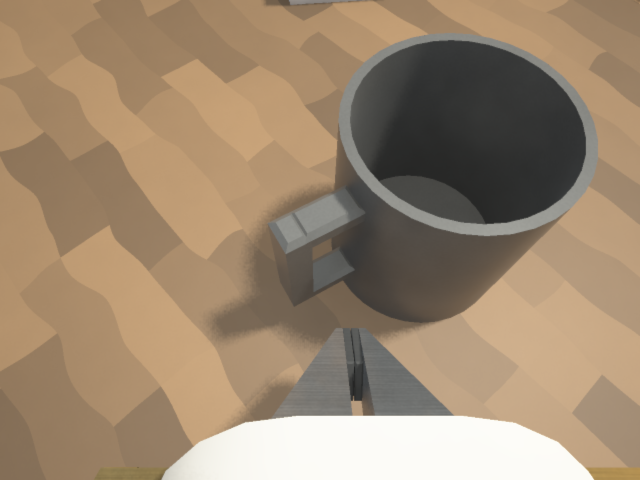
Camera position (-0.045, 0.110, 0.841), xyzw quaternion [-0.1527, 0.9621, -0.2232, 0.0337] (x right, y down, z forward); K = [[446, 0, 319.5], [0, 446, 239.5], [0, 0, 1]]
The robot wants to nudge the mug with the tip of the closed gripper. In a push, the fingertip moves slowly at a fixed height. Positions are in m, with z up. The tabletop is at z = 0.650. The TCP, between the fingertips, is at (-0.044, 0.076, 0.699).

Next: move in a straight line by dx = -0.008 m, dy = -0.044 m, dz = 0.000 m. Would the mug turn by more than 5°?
No.

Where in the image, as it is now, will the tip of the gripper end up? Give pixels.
(406, 235)

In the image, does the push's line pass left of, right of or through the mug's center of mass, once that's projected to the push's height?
Through it
